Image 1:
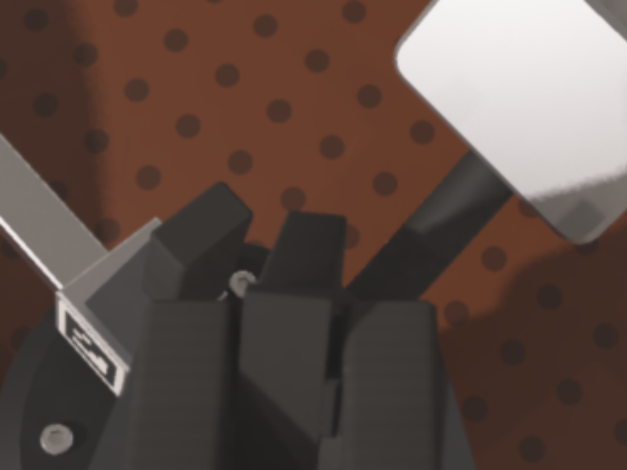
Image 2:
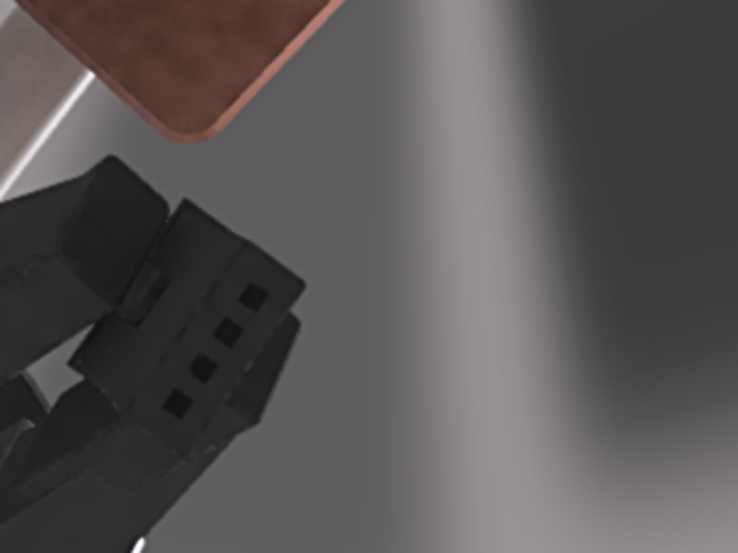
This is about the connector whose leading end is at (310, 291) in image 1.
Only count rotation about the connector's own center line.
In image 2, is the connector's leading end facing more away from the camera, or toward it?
toward
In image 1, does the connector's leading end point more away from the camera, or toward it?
away
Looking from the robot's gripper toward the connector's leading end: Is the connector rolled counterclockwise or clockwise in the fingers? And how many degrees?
clockwise, 5°
